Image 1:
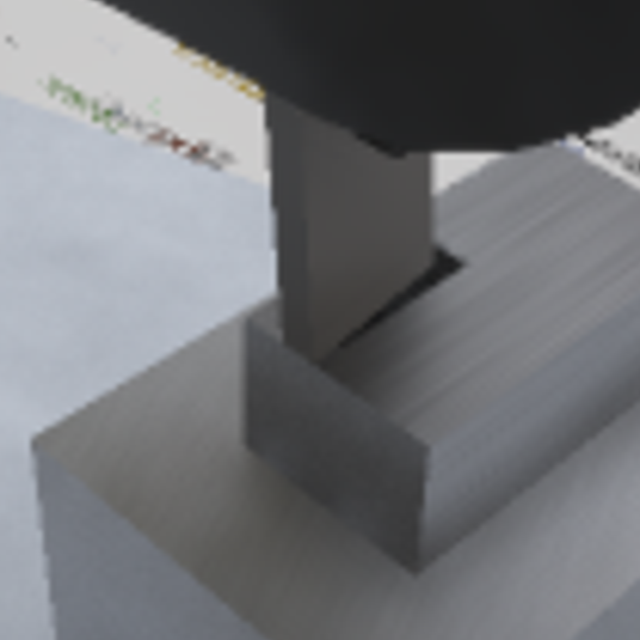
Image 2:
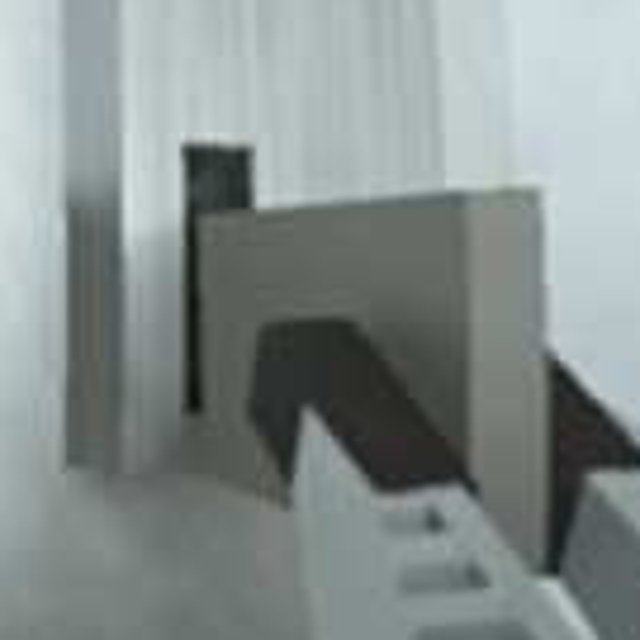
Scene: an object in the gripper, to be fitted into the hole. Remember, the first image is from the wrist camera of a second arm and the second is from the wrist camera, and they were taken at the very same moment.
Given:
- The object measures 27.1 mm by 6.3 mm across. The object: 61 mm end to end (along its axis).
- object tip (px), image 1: [359, 304]
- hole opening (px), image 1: [388, 291]
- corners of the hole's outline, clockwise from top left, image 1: [305, 320], [432, 241], [467, 262], [340, 344]
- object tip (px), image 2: [229, 344]
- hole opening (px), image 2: [220, 280]
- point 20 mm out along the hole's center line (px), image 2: [286, 259]
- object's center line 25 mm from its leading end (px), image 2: [318, 357]
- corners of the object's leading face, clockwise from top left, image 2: [196, 215], [253, 213], [260, 472], [203, 476]
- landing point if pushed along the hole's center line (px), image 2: [225, 345]
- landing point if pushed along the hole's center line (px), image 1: [359, 312]
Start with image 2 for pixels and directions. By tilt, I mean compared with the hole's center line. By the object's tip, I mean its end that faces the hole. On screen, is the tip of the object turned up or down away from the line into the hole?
up
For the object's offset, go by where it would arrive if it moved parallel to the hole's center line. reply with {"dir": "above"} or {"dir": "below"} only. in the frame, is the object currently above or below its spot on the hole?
{"dir": "below"}
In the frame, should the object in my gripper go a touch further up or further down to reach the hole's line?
up
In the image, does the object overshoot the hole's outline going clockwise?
No.
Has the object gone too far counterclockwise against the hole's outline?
Yes
